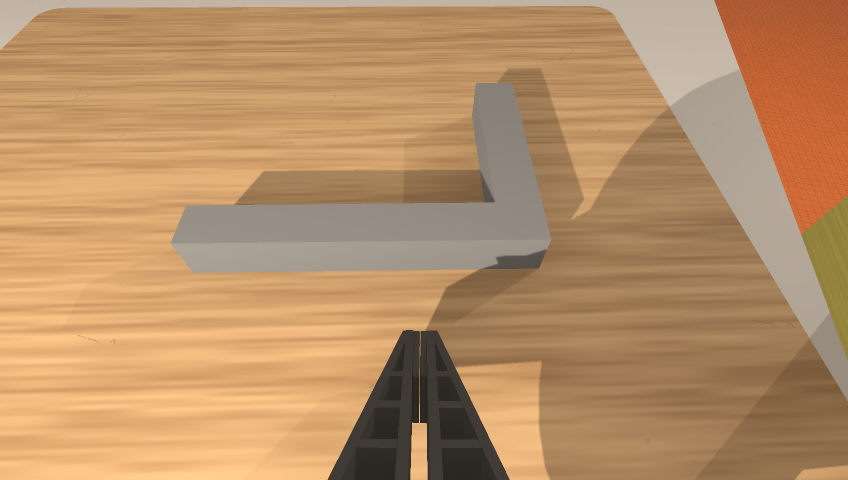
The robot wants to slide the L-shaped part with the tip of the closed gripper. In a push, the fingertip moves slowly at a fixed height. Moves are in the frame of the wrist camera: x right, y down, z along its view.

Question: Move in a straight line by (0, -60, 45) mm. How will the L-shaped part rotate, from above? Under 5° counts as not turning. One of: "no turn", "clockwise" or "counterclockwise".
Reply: no turn

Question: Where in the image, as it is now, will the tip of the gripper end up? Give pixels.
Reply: (421, 191)

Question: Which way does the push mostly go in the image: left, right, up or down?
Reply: up
